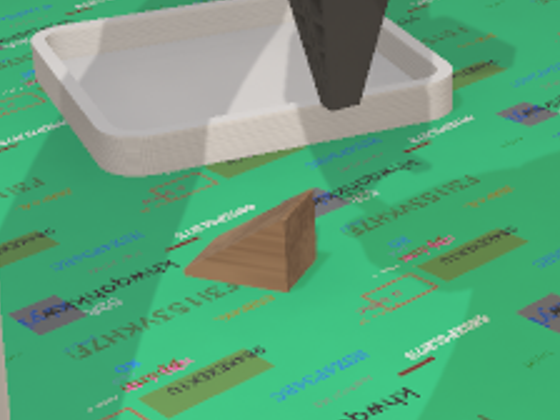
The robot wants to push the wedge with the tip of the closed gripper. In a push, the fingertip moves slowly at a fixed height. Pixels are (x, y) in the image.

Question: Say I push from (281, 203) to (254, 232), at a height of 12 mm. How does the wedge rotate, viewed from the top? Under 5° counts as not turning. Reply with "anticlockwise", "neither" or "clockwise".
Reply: anticlockwise
